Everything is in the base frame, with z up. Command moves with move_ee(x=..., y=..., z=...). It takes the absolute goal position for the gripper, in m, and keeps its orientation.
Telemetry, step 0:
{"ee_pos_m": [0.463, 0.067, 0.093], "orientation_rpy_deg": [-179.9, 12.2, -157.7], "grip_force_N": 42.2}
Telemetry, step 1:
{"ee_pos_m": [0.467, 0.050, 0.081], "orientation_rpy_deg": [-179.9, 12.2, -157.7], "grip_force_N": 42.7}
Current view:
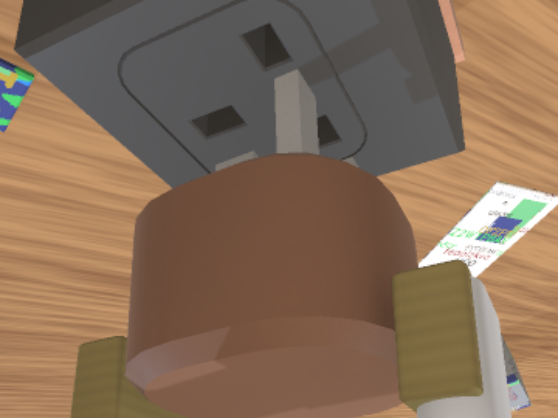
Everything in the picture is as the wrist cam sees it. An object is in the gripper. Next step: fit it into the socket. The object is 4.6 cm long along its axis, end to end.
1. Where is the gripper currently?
[0.467, 0.050, 0.081]
